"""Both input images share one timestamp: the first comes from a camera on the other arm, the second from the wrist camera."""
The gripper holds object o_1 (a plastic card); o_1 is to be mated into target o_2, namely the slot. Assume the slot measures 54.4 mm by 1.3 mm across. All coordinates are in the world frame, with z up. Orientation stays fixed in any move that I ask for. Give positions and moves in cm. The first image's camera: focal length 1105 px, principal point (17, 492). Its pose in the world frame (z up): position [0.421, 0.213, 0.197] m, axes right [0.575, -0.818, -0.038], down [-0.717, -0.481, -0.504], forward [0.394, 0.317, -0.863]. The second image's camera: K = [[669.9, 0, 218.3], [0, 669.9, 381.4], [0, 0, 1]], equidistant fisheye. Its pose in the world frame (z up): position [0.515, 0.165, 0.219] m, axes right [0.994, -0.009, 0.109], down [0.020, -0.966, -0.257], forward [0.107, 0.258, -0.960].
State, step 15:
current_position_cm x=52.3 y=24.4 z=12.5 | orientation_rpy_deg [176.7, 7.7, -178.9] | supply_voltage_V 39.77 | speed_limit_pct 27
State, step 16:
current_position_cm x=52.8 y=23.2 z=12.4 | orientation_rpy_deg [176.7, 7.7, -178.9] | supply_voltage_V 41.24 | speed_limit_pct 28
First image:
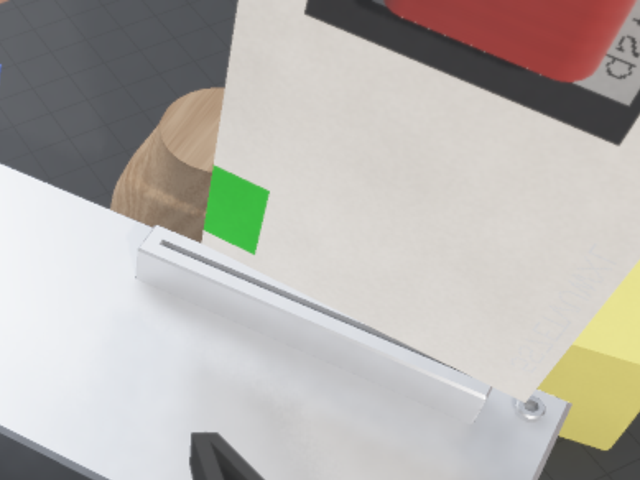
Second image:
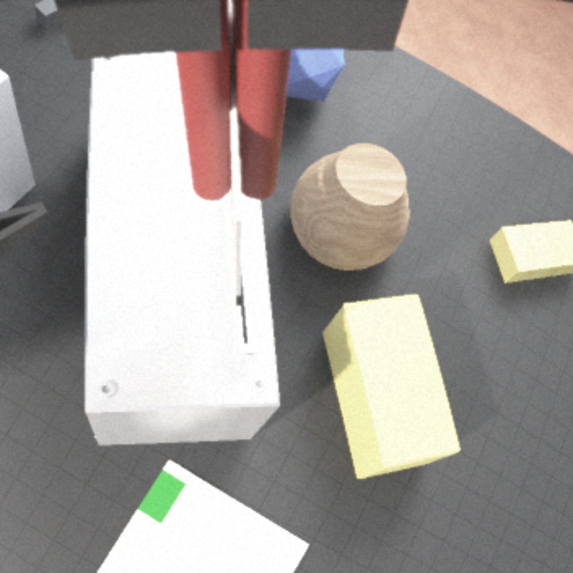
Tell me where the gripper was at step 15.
x=52.3 y=24.4 z=12.5
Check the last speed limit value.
28%
